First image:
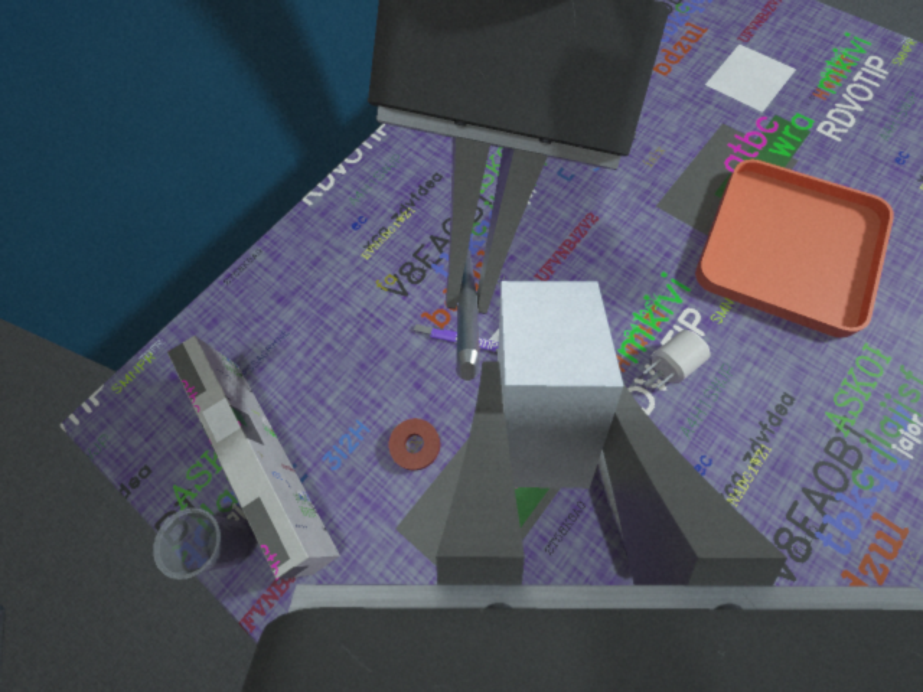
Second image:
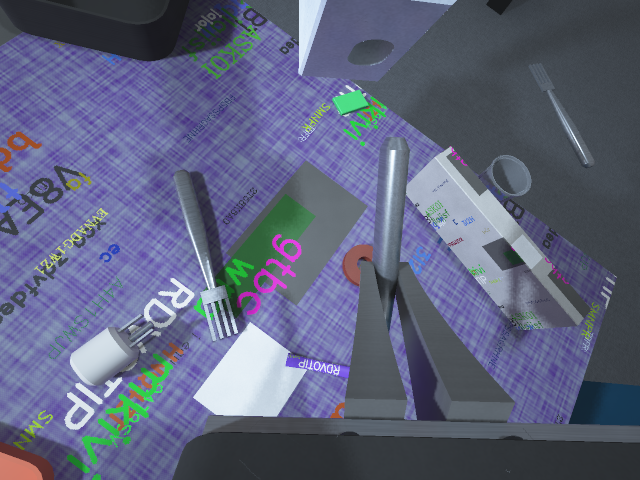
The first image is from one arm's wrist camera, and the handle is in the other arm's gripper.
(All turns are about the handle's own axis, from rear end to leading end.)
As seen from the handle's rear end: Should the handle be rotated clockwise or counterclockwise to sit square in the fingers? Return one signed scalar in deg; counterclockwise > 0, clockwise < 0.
9.3
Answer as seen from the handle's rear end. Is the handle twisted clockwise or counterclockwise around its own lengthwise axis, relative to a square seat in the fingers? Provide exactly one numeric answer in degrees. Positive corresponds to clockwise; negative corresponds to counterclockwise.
9.3
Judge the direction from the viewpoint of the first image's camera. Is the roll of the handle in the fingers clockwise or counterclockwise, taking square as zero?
Counterclockwise
